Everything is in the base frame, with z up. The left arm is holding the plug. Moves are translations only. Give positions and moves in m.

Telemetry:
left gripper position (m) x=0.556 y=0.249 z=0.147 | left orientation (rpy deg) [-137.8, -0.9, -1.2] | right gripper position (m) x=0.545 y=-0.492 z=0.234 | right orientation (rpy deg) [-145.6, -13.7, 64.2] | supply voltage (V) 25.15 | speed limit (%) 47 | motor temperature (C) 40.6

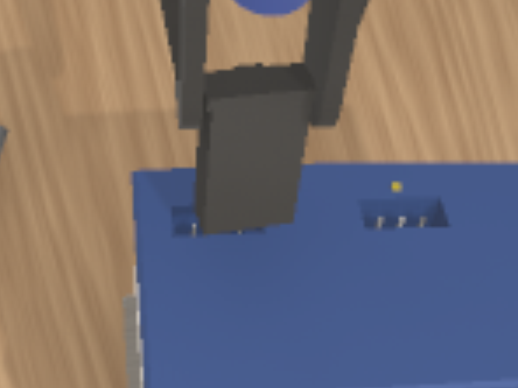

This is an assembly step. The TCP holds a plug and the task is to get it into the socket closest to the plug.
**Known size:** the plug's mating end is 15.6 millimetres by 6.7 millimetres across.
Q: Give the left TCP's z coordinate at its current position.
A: 0.147
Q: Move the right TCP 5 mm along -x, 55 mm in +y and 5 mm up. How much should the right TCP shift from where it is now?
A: x=-0.005 y=0.055 z=0.005
